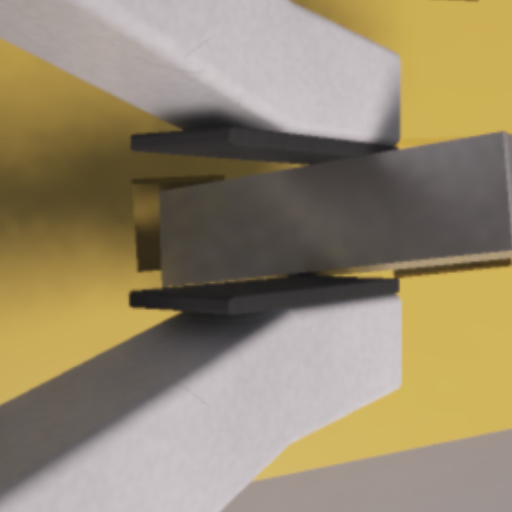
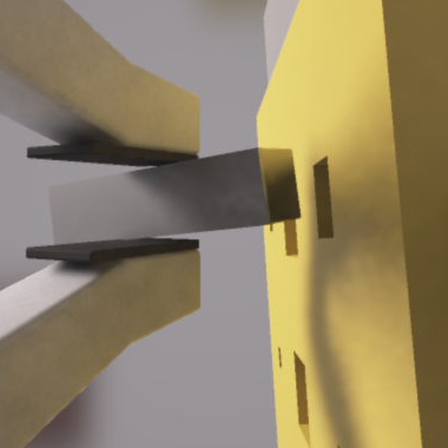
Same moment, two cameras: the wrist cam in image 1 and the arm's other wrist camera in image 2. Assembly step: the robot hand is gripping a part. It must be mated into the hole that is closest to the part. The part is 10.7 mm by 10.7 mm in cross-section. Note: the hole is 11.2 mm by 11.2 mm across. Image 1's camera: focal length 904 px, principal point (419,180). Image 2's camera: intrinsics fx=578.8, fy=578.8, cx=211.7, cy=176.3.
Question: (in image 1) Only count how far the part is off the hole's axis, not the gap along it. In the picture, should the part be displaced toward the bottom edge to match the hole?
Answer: No
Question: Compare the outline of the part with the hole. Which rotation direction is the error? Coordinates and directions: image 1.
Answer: Clockwise
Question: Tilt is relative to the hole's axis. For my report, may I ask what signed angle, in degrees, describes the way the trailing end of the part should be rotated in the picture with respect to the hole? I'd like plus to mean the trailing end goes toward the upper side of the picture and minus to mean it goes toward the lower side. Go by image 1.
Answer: -5°
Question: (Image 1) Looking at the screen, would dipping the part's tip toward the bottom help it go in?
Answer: No
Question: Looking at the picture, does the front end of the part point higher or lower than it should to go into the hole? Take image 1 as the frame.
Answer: lower
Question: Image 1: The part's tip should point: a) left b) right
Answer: b
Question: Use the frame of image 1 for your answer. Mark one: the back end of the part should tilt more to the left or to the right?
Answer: left
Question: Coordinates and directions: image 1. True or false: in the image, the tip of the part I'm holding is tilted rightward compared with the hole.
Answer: False
